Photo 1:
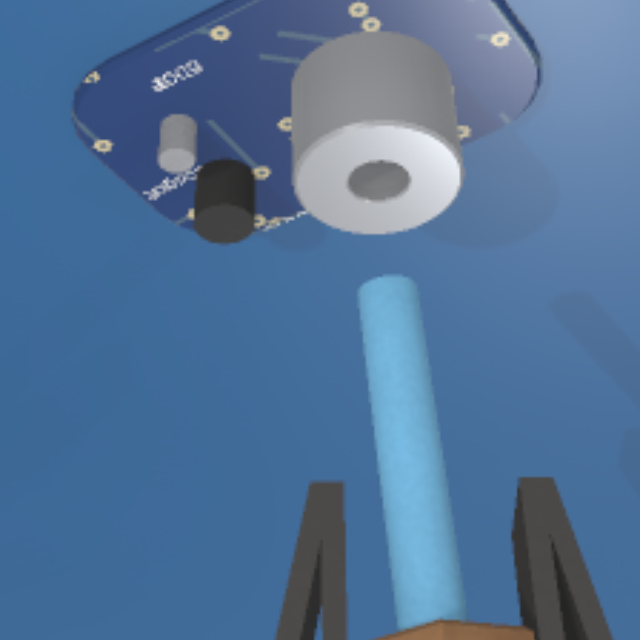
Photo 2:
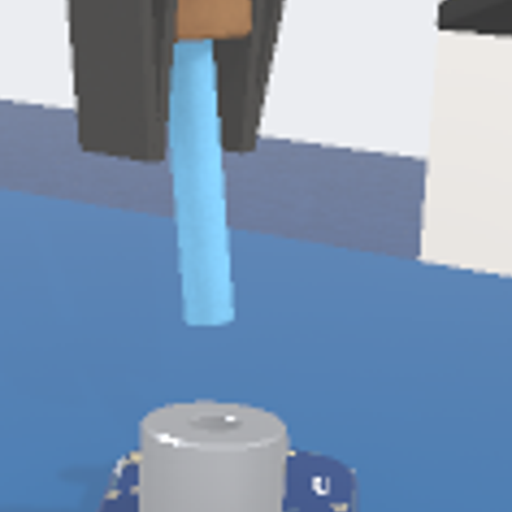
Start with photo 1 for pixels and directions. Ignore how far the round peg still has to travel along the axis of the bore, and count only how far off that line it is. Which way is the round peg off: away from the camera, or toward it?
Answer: away
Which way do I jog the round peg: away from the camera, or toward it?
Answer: toward
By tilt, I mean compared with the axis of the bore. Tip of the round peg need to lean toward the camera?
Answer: No
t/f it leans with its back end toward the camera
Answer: false
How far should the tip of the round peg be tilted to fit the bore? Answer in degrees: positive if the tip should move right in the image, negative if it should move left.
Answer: +3°
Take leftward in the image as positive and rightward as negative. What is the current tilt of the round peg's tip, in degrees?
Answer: 3°
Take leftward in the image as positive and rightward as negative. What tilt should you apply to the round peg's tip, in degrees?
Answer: -3°
